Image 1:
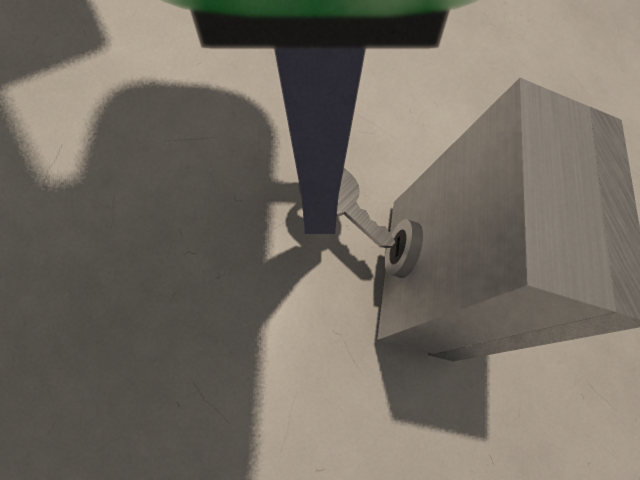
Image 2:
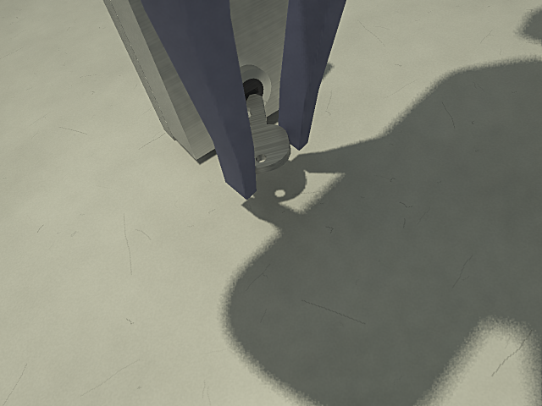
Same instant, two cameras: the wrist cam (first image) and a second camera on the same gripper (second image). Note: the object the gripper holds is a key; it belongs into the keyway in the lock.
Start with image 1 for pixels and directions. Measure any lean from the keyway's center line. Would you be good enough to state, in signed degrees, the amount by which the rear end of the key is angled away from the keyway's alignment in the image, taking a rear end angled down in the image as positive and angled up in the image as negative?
-25.5°
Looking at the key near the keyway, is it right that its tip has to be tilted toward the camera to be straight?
No
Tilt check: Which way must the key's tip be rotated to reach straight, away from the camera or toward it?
The tip must be rotated 15.9° away from the camera.
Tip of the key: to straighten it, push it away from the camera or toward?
Away
